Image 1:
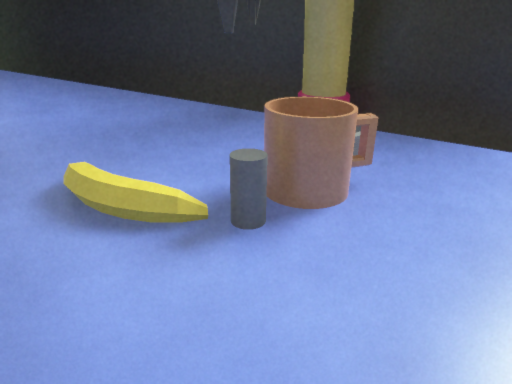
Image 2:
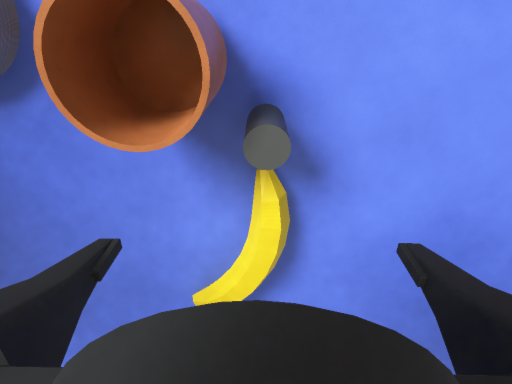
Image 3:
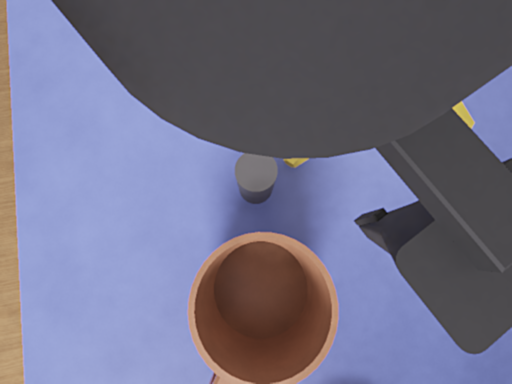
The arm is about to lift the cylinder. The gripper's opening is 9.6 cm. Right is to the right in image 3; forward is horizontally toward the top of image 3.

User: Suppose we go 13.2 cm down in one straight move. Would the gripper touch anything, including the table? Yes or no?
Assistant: Yes
